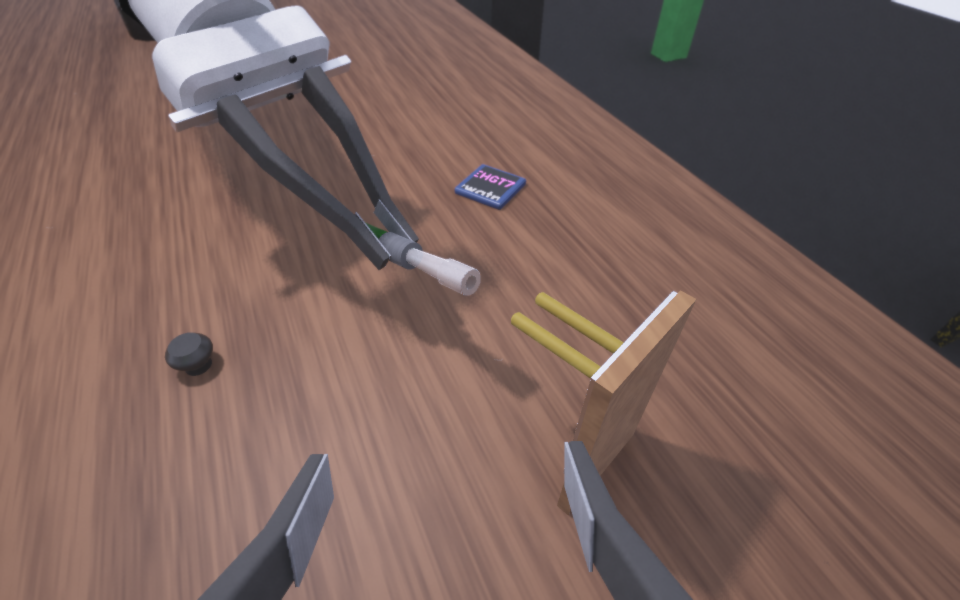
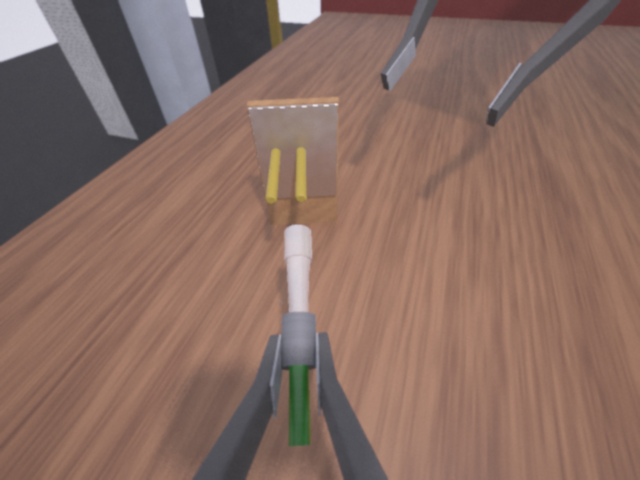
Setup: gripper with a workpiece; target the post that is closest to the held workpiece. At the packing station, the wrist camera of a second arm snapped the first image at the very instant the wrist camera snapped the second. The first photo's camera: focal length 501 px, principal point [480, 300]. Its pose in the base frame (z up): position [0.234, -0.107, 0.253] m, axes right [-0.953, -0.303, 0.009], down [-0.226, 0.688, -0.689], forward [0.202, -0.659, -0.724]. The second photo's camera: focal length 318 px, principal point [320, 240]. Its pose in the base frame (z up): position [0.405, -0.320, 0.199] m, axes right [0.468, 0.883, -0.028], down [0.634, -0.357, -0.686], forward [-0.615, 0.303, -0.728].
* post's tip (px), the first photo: [514, 317]
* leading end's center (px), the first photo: [471, 282]
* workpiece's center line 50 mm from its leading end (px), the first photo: [408, 254]
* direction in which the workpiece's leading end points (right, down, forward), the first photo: [0.71, 0.34, -0.62]
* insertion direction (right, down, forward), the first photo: [0.73, 0.50, -0.47]
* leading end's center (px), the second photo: [297, 231]
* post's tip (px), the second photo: [301, 198]
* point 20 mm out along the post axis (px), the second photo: [301, 221]
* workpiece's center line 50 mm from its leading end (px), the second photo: [298, 323]
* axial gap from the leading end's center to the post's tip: 29.9 mm
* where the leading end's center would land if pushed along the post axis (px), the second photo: [298, 197]
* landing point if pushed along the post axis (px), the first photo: [516, 313]
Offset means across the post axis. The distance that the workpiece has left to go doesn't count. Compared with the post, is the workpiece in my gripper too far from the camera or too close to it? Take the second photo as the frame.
It's too close to the camera.
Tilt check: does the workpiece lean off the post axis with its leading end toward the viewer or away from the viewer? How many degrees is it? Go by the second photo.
toward, 12.7°
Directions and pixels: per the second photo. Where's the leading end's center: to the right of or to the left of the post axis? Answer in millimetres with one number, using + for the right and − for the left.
-1.8
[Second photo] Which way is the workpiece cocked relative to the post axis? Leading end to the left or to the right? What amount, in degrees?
left, 0.9°
